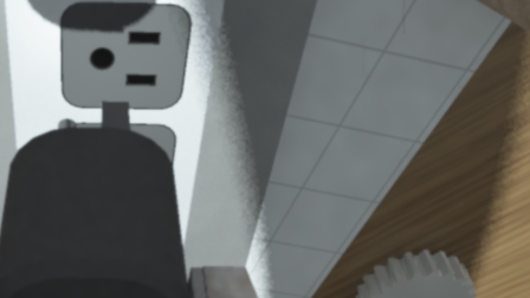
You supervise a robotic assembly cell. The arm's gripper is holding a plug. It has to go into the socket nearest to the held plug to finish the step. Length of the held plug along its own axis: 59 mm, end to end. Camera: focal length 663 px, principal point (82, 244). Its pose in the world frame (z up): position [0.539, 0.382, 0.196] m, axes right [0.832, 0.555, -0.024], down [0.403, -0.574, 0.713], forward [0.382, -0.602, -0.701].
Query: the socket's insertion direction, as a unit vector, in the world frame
[0.00, 0.00, -1.00]

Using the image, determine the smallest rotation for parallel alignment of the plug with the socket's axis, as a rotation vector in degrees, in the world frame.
[0, -1, 0]

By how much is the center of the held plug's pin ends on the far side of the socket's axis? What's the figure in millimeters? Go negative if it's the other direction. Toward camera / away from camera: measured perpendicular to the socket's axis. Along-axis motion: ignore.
-1.7

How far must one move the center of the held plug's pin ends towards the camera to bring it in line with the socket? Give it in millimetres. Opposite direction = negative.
-1.7

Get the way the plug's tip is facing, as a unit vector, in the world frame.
[-0.01, 0.01, -1.00]

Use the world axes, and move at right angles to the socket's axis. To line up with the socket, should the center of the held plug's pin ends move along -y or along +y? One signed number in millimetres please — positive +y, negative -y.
3.3

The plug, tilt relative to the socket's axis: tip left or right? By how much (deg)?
0 deg

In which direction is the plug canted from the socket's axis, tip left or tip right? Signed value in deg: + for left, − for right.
0

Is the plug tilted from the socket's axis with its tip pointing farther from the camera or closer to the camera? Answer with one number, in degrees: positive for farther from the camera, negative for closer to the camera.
-1

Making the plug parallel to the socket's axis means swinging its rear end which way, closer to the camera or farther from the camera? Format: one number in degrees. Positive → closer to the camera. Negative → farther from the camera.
1
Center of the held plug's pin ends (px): (92, 125)
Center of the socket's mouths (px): (123, 59)
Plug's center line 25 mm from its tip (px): (91, 196)
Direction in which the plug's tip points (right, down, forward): [0.02, -0.72, 0.69]
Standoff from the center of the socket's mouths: 33.1 mm
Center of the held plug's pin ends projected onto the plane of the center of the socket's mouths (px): (94, 54)
